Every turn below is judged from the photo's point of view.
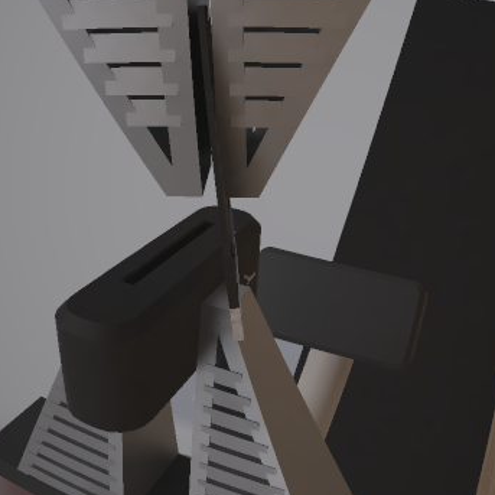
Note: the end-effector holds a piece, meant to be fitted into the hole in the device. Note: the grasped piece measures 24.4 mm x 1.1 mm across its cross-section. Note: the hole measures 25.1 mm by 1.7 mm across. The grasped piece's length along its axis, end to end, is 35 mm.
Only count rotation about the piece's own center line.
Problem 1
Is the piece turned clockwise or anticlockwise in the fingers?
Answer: anticlockwise
